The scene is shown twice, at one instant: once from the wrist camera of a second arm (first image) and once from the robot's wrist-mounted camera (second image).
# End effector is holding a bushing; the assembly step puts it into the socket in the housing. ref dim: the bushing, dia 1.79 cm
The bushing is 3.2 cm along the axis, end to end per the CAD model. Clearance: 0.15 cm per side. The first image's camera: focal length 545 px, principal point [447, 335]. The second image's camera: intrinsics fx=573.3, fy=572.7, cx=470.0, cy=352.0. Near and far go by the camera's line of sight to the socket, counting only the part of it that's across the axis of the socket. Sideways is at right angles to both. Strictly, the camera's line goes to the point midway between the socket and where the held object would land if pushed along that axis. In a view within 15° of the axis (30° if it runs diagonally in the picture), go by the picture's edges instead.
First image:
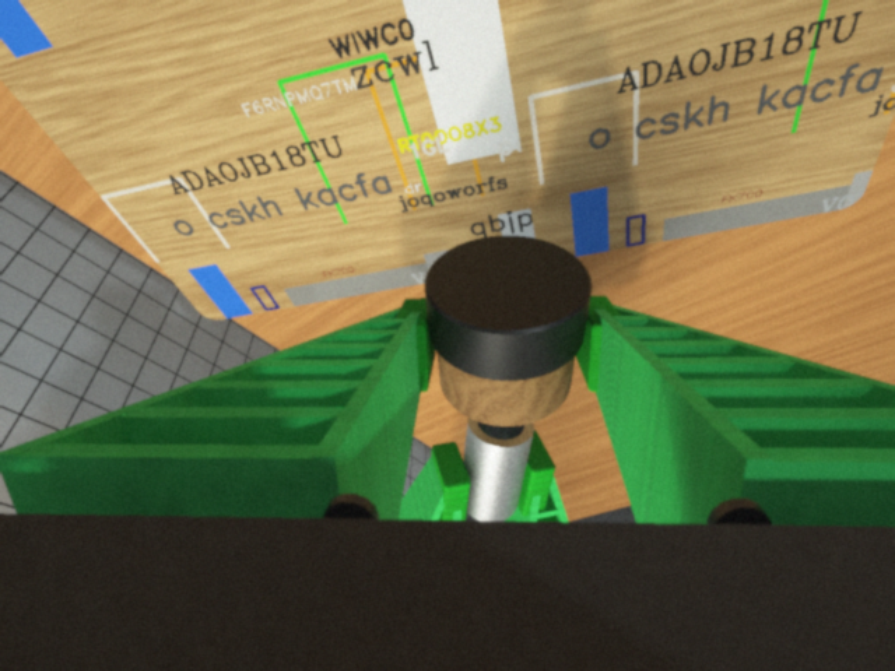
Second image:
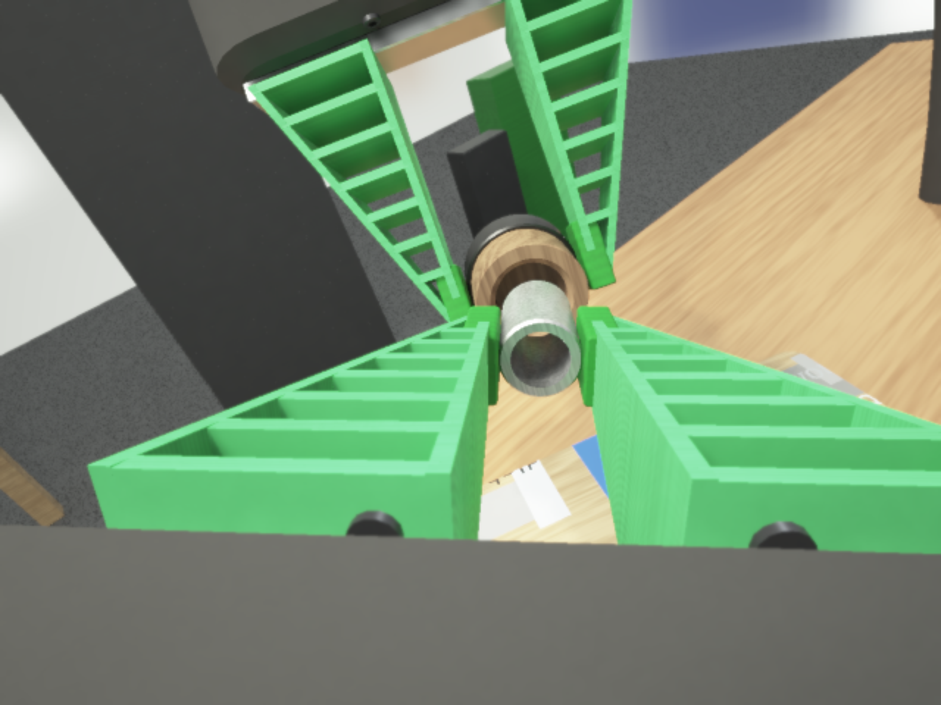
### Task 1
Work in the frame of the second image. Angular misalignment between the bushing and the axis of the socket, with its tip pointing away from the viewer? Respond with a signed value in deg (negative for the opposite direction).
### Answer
7
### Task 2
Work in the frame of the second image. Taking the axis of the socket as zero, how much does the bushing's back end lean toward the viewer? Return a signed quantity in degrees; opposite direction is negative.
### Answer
7
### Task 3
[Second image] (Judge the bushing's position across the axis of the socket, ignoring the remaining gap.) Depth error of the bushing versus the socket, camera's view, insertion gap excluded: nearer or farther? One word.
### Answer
nearer
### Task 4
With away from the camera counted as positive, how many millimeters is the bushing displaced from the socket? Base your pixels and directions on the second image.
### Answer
-2.4 mm
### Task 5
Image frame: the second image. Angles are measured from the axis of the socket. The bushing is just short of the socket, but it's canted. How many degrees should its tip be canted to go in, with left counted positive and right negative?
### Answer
+6°
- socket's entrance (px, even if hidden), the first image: [504, 376]
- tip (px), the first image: [500, 422]
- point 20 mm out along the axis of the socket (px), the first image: [503, 426]
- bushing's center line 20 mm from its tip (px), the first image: [492, 472]
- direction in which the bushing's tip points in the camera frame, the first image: [0.06, -0.81, -0.58]
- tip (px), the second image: [536, 313]
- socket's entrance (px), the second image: [532, 299]
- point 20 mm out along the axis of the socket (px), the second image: [544, 327]
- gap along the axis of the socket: 15.5 mm
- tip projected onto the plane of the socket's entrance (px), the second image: [527, 293]
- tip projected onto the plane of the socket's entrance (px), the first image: [501, 382]
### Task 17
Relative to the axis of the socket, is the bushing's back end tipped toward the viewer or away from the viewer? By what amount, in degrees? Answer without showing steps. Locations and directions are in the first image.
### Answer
7 degrees toward
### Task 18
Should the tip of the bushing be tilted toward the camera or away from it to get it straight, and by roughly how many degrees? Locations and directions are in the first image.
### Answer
Toward the camera, 7°
